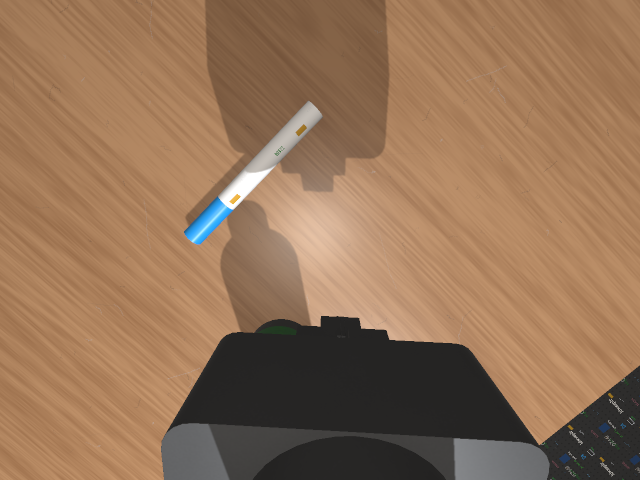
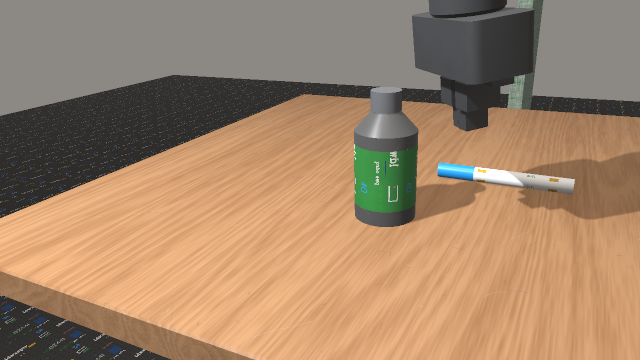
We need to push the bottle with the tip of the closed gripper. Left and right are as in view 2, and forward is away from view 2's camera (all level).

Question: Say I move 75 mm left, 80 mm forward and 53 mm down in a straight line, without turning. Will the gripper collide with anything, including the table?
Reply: Yes
